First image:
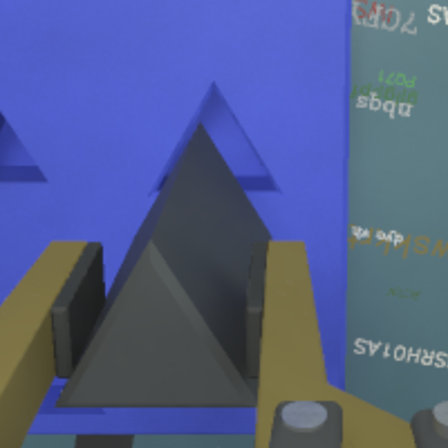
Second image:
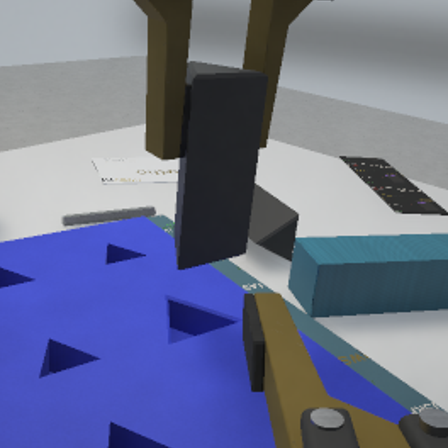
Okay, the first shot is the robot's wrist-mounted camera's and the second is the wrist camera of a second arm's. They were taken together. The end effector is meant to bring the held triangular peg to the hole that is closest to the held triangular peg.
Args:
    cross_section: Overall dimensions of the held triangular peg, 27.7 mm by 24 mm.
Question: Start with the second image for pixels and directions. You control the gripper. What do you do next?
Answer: It's lined up and straight, so guide it straight in.
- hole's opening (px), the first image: (215, 158)
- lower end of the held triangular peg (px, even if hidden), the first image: (202, 196)
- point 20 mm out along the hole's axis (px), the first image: (206, 187)
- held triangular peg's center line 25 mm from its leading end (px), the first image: (188, 245)
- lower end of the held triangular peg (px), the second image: (198, 254)
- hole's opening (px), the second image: (193, 318)
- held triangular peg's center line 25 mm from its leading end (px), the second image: (205, 185)
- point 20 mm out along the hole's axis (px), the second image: (197, 268)
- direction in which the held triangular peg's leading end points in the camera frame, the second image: [-0.08, 0.93, 0.37]
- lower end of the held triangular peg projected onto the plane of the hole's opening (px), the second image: (192, 318)
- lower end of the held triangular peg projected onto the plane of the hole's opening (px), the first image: (214, 159)

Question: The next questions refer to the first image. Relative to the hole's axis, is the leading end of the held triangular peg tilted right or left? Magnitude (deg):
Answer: 0°
